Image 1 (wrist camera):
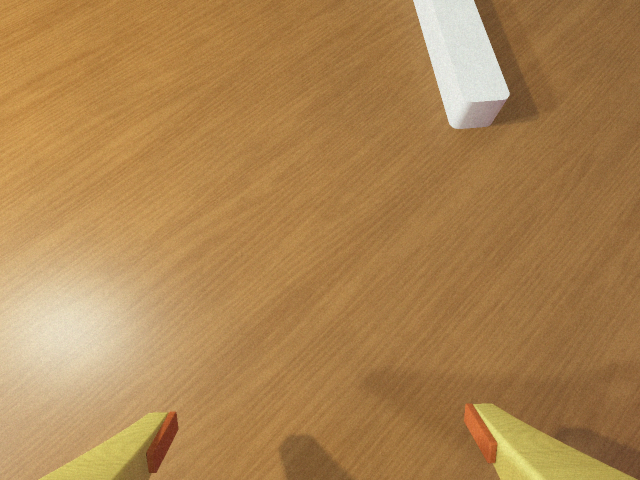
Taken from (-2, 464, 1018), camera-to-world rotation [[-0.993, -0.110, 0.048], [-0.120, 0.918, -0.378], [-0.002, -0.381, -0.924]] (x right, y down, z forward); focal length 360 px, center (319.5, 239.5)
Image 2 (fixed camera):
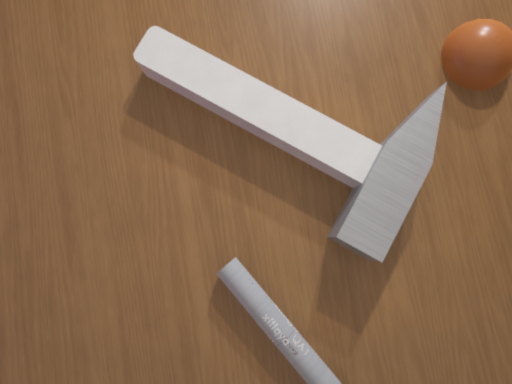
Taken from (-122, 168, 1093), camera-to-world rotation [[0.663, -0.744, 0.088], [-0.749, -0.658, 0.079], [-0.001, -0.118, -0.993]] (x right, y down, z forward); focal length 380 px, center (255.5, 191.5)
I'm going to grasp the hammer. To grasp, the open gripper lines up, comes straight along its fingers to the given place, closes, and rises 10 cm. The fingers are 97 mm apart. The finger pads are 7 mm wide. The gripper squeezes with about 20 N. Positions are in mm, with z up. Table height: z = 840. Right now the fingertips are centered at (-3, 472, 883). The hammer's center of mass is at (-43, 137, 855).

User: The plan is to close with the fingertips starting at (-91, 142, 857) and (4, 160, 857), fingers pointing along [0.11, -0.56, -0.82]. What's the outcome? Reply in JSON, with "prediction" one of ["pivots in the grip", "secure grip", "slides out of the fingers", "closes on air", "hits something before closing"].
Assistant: {"prediction": "secure grip"}
